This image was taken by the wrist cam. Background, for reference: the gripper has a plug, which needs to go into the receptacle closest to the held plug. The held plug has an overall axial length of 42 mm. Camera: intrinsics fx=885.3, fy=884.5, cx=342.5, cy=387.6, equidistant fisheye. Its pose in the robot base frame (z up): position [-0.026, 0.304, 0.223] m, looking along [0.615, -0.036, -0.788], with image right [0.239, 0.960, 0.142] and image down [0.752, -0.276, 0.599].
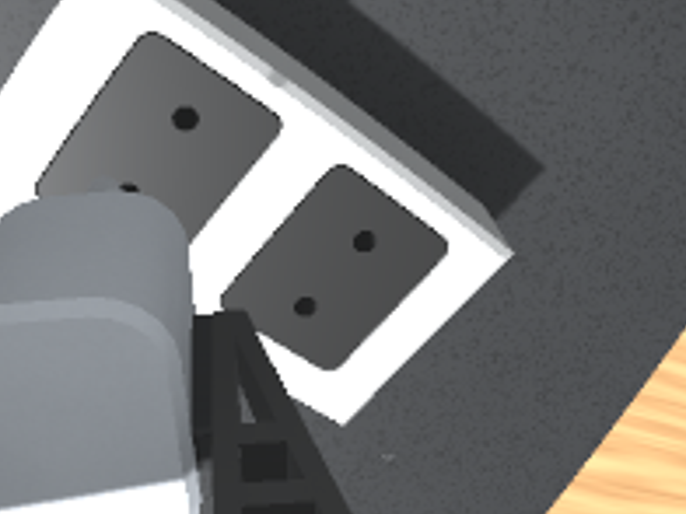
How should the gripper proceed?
Twist the plug 40.5° clockwise, as seen from its back end. Move the plug 4.7 mm right and 3.5 mm to the far side. Then slide it straight in.
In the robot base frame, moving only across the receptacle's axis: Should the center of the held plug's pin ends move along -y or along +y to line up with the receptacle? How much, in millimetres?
2.5 mm +y
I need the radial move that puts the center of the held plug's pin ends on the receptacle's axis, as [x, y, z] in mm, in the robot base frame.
[5.3, 2.5, 0.0]
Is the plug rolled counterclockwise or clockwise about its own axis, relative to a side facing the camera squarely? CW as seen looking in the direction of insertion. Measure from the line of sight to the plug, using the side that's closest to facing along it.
counterclockwise
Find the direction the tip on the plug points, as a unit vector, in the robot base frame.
[-0.01, 0.04, -1.00]
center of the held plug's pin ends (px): (113, 249)
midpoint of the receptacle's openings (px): (155, 157)
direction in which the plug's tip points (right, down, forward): [-0.11, -0.62, 0.78]
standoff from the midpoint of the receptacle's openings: 44.8 mm
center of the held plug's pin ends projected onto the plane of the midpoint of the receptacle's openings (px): (133, 136)
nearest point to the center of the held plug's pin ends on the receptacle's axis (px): (143, 274)
